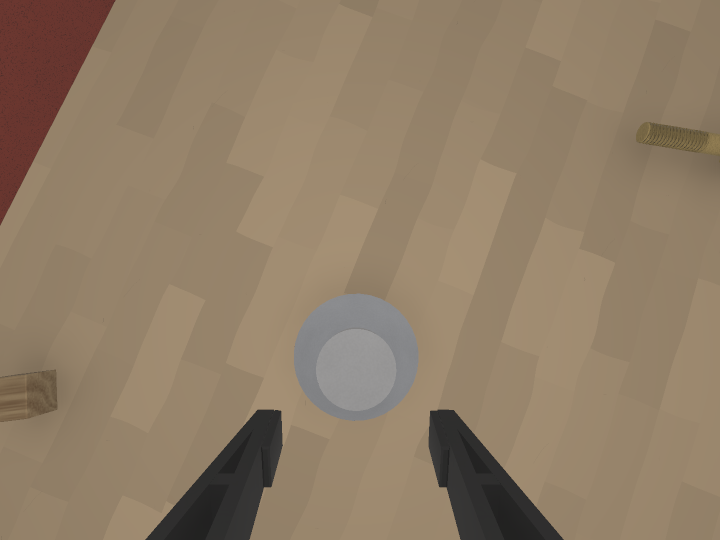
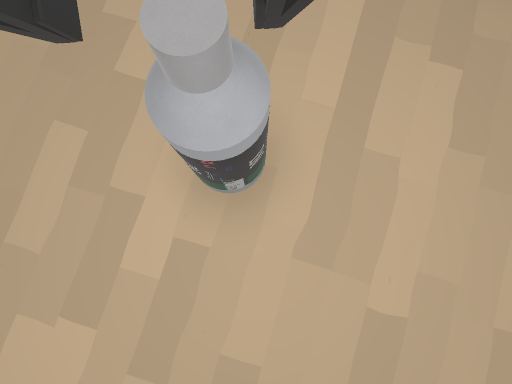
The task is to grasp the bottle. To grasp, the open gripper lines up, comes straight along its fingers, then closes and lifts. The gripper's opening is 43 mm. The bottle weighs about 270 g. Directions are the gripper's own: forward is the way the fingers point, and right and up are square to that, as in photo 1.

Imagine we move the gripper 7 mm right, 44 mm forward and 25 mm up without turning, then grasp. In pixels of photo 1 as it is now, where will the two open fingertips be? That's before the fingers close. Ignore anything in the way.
(319, 300) and (431, 301)

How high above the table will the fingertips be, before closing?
160 mm

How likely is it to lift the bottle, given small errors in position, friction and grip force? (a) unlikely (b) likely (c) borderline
a

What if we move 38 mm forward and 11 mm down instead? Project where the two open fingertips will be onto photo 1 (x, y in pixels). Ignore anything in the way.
(300, 393) and (410, 393)

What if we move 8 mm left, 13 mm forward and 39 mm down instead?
(269, 506) and (394, 506)

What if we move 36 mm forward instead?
(299, 370) and (412, 370)

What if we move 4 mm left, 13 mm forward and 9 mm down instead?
(278, 427) and (408, 428)

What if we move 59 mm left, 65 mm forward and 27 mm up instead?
(169, 280) and (270, 280)

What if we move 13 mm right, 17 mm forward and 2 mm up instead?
(330, 391) and (460, 391)
